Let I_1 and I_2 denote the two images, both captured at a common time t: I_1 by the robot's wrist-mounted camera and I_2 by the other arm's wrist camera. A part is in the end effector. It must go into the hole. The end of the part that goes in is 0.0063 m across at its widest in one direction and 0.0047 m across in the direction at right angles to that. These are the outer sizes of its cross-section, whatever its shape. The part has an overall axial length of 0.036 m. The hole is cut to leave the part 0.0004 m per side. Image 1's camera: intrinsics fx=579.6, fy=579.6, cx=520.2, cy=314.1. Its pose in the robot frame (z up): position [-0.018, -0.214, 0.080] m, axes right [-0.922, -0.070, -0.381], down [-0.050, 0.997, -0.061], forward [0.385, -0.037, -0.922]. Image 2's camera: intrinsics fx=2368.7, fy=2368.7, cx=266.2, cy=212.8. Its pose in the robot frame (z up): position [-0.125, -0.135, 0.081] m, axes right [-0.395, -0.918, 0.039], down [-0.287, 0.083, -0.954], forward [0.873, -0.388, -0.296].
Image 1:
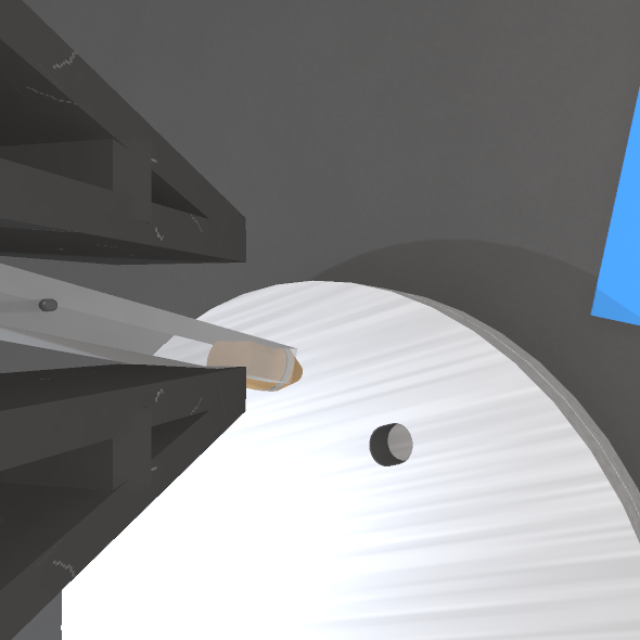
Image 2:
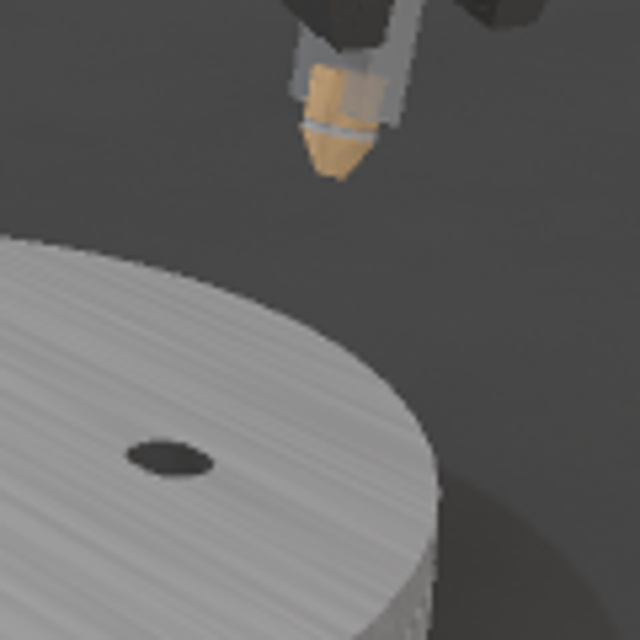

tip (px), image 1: (294, 373)
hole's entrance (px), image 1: (390, 444)
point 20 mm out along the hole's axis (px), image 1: (284, 471)
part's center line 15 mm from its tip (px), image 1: (153, 341)
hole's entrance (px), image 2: (169, 458)
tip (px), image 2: (330, 174)
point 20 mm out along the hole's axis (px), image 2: (177, 209)
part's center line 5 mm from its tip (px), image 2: (342, 108)
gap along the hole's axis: 0.0225 m
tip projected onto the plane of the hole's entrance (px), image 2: (316, 453)
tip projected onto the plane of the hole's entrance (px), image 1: (411, 368)
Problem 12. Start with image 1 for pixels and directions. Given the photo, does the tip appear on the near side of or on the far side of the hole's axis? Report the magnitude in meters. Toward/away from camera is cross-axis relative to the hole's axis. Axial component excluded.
0.0051 m to the near side
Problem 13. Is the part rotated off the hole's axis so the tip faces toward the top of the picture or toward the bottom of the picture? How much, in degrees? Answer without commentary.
13° down
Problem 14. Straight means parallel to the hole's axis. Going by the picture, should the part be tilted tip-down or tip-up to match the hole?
tip-up
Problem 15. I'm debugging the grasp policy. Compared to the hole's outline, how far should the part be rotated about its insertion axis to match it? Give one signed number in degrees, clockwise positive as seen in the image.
-15°
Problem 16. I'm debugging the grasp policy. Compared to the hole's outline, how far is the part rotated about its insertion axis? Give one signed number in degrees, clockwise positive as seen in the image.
15°
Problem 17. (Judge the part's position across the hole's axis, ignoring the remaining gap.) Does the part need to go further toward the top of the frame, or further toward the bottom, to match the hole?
Further toward the bottom
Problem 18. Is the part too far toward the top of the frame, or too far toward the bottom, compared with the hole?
Too far toward the top
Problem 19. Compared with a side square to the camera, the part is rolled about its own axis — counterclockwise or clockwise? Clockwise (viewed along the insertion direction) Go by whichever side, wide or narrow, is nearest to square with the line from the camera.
counterclockwise
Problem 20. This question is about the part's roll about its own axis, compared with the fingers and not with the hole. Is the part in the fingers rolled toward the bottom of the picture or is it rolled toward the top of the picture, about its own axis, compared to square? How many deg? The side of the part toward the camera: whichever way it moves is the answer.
1° up
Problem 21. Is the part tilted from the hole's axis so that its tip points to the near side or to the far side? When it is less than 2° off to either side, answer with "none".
near side
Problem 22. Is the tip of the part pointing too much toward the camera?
Yes
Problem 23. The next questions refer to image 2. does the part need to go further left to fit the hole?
yes
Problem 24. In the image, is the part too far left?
No
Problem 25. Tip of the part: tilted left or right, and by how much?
Left by 8°
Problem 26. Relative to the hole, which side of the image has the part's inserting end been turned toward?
Left
